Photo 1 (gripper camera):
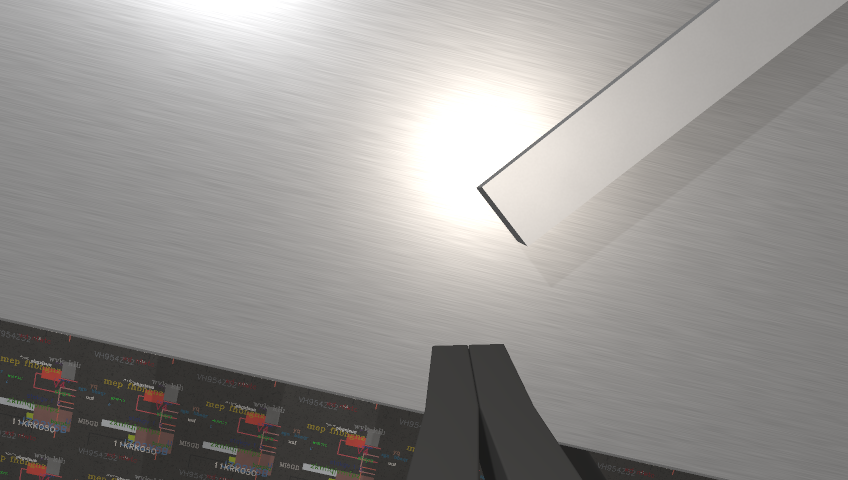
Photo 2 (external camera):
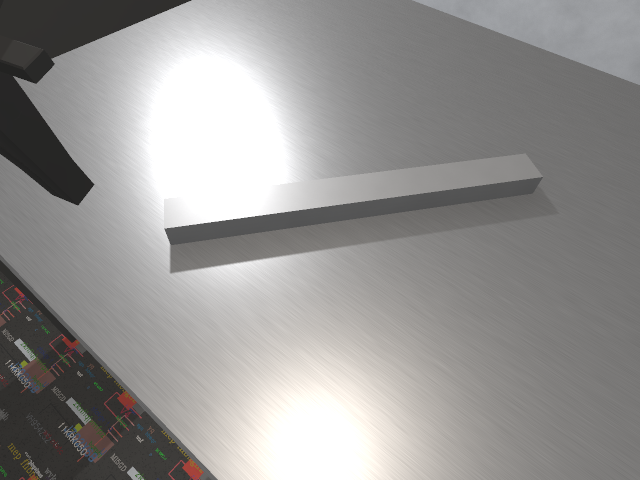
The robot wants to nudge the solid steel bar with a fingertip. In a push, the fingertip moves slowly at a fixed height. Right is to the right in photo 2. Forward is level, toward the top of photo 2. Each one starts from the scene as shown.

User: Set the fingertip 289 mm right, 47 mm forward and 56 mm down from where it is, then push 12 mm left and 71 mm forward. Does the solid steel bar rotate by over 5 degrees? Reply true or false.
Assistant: true

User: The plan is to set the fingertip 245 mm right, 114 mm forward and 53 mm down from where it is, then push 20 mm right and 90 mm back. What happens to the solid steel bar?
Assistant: It slides, and turns clockwise by about 25° (seen from above).

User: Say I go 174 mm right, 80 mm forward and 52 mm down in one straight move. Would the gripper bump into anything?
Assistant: Yes.

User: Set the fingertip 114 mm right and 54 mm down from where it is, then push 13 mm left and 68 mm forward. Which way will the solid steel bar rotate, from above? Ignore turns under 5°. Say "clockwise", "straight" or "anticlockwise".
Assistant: clockwise

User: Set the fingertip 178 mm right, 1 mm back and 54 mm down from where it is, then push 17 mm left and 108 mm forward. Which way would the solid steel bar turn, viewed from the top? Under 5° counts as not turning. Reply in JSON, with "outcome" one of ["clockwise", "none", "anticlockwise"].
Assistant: {"outcome": "anticlockwise"}

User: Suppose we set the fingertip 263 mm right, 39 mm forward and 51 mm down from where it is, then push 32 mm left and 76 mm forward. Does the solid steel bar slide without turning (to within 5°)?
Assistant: No.
